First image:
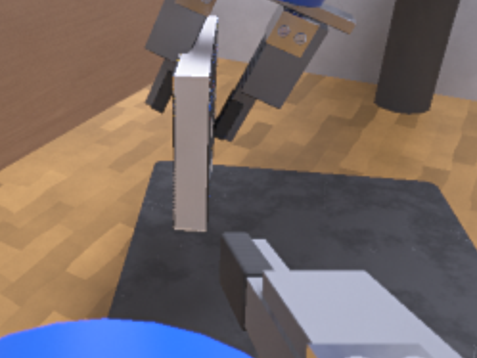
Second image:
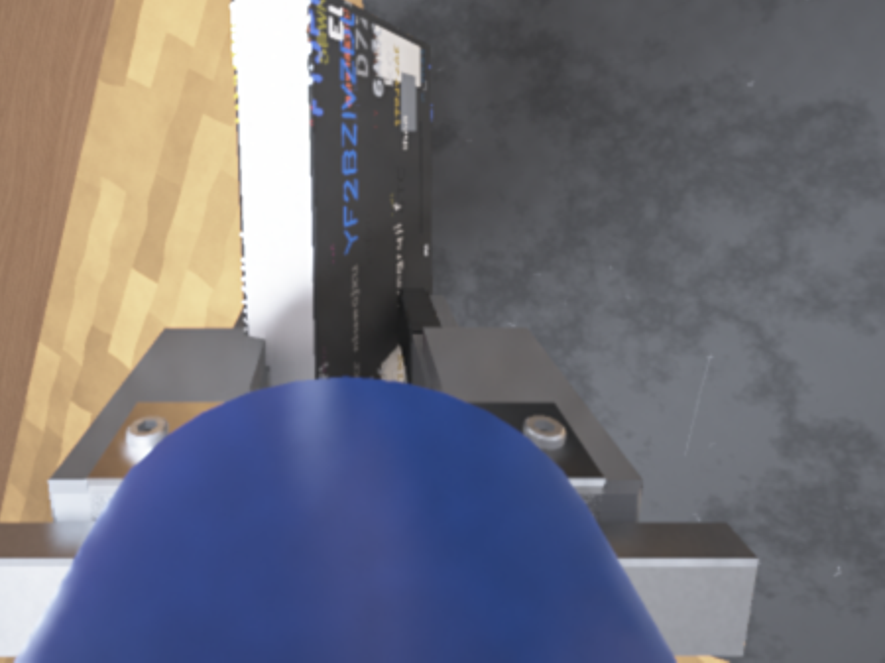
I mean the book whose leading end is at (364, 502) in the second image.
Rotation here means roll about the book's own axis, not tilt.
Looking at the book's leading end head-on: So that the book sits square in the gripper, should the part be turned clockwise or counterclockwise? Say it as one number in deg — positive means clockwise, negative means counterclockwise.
24

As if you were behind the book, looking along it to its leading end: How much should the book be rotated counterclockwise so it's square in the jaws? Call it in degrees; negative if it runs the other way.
24
